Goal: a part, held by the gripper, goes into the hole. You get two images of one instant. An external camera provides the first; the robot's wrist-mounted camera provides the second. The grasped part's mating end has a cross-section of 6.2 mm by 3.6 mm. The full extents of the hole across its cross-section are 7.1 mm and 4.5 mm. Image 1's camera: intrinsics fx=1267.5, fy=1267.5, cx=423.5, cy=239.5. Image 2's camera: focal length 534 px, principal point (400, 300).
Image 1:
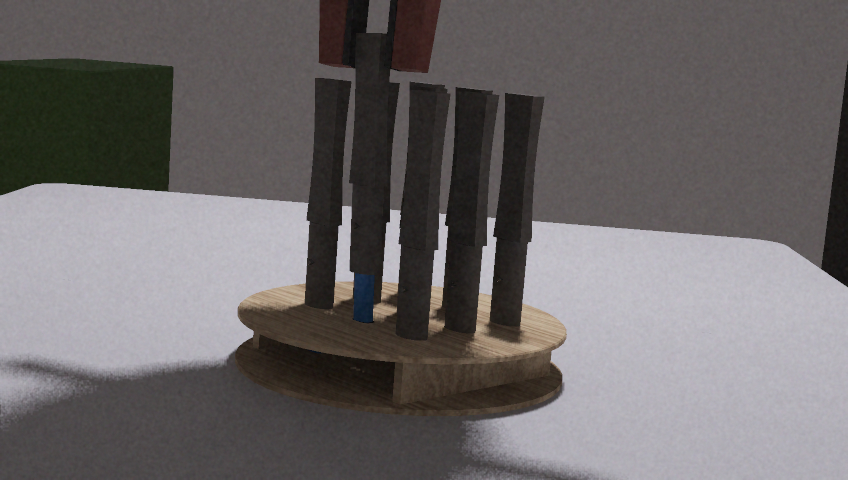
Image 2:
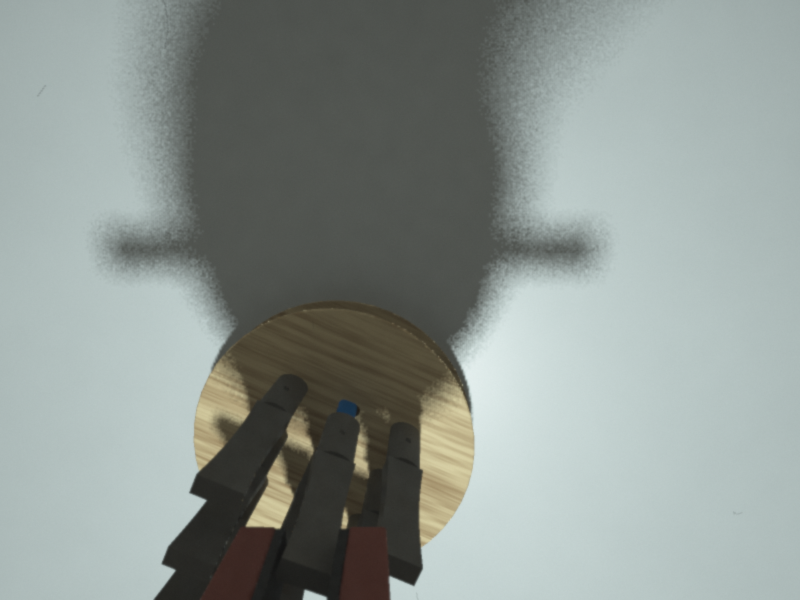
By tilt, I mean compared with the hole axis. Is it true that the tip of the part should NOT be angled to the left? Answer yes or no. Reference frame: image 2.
yes

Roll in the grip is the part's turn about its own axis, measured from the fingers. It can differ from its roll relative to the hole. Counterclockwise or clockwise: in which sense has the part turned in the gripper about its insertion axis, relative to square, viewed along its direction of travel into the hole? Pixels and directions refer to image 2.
Clockwise

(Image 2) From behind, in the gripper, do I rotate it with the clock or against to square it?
against

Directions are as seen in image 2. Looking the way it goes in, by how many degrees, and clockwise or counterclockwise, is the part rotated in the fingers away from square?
It's rotated 23° clockwise away from square.

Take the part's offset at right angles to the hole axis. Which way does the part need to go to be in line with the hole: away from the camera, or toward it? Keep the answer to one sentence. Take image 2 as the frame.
It needs to go away from the camera.

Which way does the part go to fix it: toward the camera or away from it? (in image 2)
Away from the camera, 0.9 mm.

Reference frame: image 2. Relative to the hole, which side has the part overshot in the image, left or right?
Left
